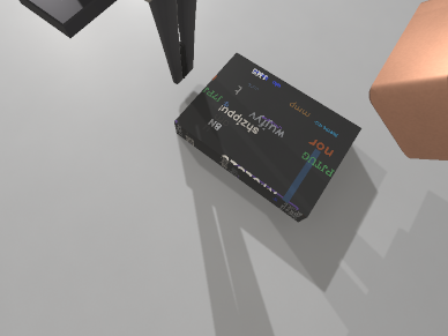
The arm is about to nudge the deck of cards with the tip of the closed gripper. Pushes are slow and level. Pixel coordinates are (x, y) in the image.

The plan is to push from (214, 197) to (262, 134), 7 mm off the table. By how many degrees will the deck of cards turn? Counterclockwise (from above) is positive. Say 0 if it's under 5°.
0
